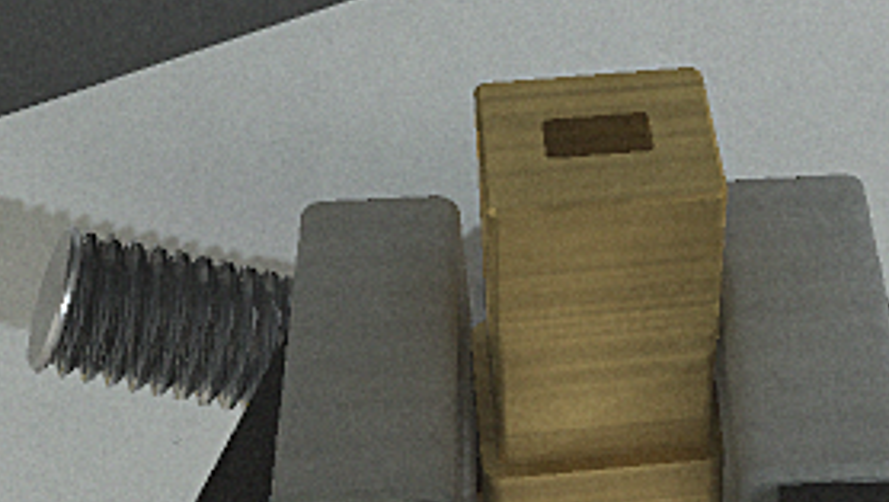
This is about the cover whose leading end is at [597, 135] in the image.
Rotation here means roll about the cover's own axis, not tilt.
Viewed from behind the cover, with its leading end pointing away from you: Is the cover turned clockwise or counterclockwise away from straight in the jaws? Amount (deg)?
4.0 degrees clockwise
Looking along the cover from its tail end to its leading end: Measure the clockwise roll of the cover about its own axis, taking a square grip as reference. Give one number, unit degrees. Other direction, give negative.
4.0
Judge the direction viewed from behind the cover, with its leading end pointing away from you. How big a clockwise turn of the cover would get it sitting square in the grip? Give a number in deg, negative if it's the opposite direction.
-4.0
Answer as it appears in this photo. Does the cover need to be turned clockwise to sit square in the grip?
yes
